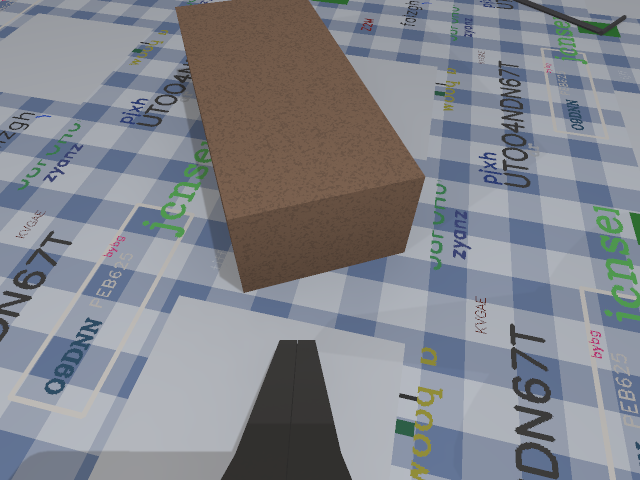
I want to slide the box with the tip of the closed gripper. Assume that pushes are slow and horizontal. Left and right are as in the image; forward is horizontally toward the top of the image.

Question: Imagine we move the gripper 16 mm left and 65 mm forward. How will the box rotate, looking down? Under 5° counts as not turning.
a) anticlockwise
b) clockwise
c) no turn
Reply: b
